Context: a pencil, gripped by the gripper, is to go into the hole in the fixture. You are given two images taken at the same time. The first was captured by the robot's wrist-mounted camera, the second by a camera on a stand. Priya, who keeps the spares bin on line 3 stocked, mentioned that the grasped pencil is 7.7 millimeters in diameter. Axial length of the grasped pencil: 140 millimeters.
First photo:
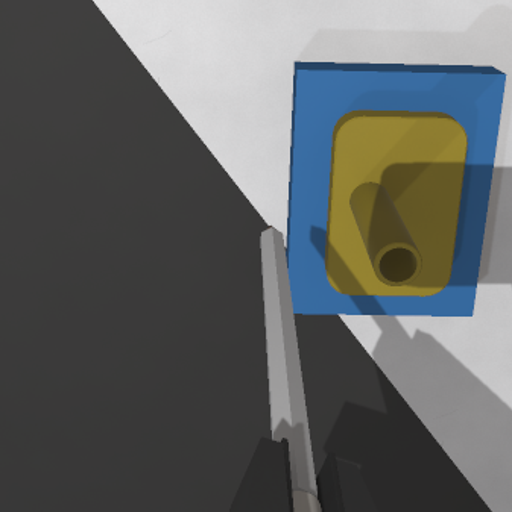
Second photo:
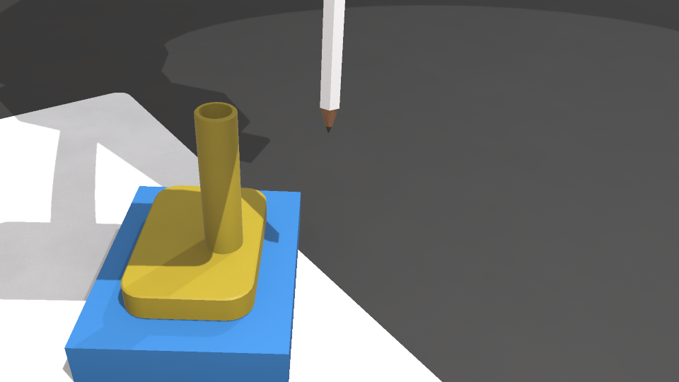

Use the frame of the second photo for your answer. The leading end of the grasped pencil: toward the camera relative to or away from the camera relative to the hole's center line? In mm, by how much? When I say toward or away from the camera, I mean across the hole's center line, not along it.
16.3 mm toward

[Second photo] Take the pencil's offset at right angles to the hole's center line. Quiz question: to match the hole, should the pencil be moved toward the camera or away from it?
Away from it

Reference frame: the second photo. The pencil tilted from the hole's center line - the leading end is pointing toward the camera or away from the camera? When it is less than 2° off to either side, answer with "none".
none
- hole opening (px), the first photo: x=398, y=265
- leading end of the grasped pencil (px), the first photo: x=270, y=226
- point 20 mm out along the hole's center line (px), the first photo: x=410, y=292
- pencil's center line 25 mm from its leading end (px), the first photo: x=273, y=258
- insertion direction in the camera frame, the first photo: [-0.01, -0.35, 0.94]
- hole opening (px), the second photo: x=215, y=111
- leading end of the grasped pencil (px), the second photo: x=328, y=132
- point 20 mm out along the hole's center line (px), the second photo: x=212, y=60
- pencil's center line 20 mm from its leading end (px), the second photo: x=330, y=80
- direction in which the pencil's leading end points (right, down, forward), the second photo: [-0.05, 0.83, 0.56]
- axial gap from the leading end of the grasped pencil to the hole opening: 0.2 mm
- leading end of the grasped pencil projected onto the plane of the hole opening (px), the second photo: x=328, y=132
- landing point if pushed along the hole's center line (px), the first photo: x=270, y=226
